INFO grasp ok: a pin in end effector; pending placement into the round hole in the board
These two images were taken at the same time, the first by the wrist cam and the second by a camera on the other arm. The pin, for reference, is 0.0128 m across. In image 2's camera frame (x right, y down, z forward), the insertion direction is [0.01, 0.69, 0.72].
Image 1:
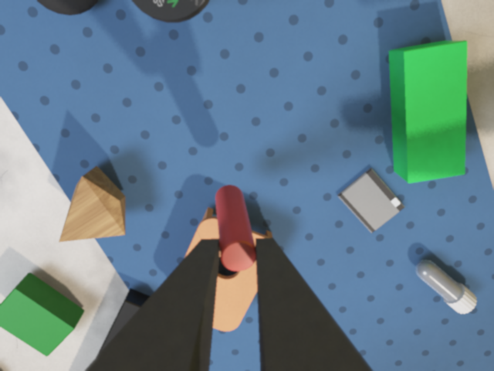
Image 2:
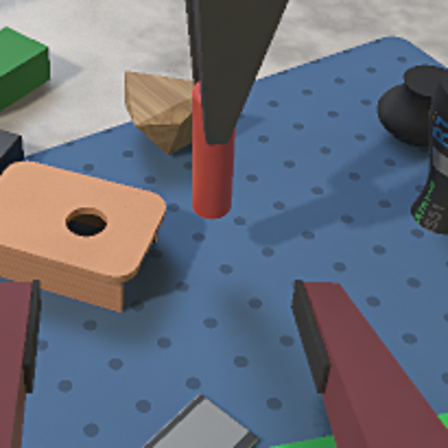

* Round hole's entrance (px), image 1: (226, 267)
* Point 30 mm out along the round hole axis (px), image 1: (225, 303)
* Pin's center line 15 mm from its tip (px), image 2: (212, 173)
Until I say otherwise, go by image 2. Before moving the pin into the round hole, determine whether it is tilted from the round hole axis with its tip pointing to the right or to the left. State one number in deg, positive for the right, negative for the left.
4
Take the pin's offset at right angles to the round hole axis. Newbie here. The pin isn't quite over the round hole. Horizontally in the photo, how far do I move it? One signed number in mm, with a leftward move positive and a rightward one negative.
+41.0 mm
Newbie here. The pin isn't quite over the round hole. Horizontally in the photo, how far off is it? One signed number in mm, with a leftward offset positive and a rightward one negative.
-41.0 mm
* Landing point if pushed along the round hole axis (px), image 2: (209, 221)
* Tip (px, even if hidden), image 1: (229, 197)
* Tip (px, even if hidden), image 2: (211, 205)
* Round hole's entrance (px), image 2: (86, 221)
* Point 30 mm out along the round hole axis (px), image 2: (84, 151)
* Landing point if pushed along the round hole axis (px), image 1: (229, 191)
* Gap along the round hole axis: 7.1 mm
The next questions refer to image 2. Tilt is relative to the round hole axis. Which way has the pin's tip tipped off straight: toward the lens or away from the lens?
Away from the lens, by 5°.
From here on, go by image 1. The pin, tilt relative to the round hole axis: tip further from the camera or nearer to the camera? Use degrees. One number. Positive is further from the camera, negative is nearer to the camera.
-4
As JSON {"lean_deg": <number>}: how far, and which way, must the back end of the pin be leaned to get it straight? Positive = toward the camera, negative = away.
{"lean_deg": 4}
